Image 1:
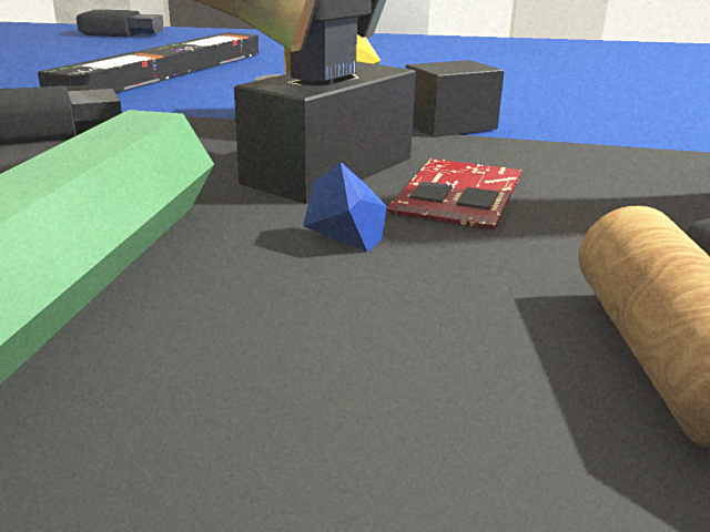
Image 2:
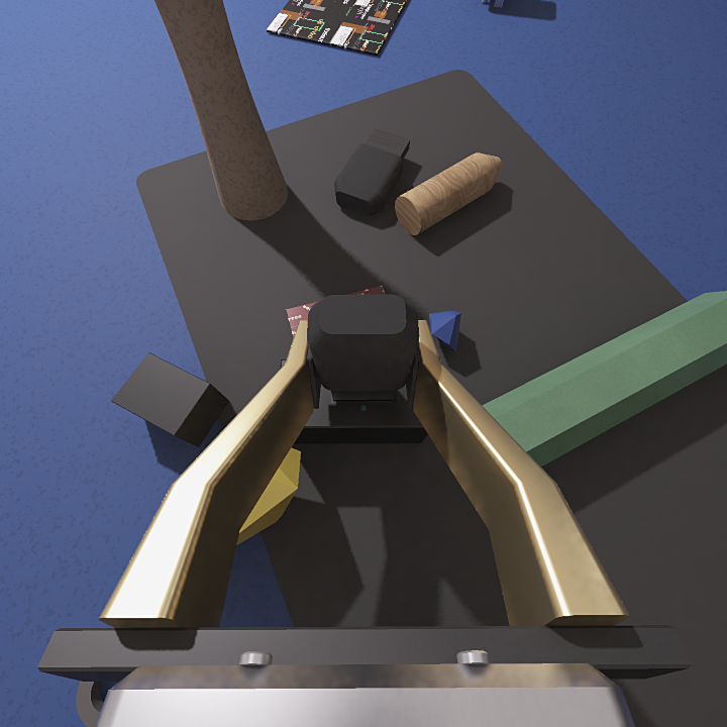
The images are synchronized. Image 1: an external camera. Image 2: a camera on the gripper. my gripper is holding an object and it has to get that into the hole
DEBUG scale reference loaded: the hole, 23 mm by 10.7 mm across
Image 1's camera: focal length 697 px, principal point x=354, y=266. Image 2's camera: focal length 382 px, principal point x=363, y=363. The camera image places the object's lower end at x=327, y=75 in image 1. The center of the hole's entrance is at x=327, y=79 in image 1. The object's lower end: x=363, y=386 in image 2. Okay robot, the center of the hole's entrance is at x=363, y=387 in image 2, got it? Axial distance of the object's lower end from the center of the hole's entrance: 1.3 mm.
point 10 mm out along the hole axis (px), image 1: x=327, y=46
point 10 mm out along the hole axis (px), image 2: x=363, y=378
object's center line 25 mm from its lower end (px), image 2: x=363, y=360
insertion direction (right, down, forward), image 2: [0.00, 0.39, 0.92]
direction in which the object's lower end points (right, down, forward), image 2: [0.00, 0.39, 0.92]
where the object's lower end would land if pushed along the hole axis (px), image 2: x=363, y=387
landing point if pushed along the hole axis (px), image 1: x=327, y=79
